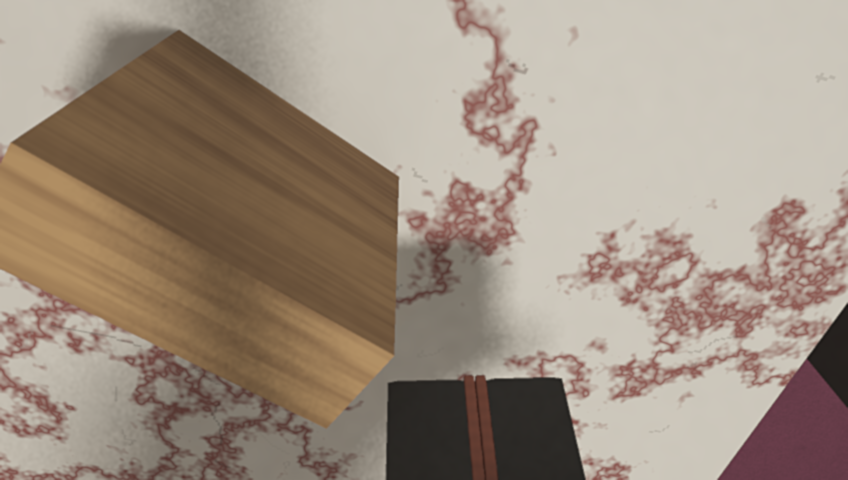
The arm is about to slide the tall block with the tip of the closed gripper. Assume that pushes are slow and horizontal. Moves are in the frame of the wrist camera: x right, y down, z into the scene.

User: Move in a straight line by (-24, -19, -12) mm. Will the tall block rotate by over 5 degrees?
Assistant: No

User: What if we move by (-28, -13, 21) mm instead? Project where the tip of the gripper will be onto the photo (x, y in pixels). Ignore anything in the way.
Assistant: (339, 326)
